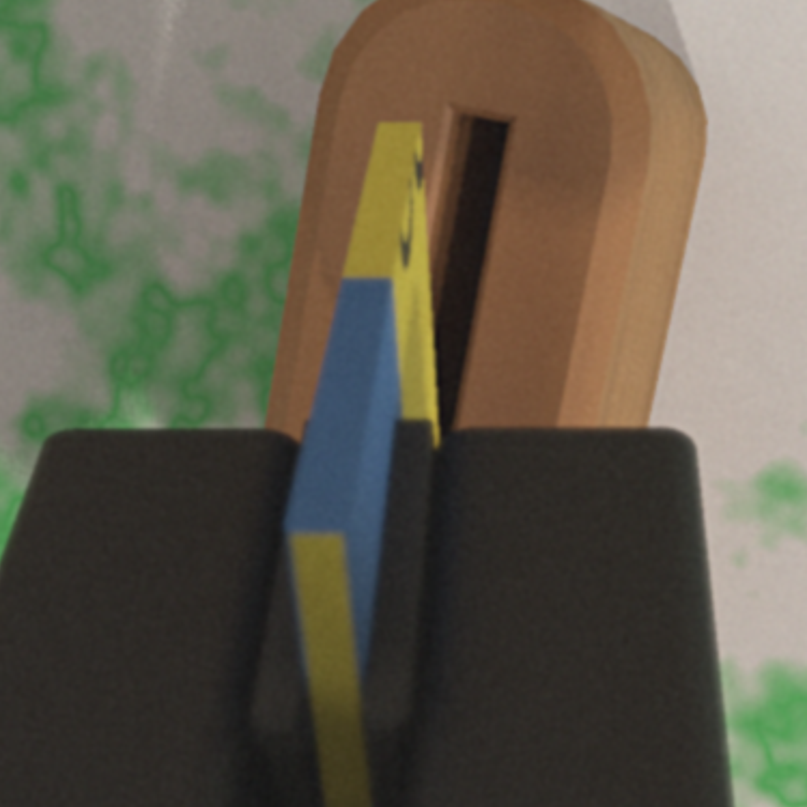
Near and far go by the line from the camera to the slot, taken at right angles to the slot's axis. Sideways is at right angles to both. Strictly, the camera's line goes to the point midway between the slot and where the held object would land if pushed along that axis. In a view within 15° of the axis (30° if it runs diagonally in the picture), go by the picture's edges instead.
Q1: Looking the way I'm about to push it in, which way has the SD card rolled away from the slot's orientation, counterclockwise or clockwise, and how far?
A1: Counterclockwise, 9°.
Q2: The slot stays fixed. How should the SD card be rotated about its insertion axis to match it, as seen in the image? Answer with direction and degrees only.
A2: clockwise 9 degrees
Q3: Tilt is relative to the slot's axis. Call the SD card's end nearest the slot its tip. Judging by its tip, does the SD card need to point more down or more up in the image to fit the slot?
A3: down
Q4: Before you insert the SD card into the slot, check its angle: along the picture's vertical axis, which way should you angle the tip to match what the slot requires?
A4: Down
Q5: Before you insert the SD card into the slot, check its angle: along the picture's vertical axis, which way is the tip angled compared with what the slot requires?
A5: Up
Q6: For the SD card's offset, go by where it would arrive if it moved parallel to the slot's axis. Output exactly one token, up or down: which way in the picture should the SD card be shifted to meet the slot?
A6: down
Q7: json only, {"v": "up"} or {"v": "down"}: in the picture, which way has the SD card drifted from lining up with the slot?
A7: {"v": "up"}
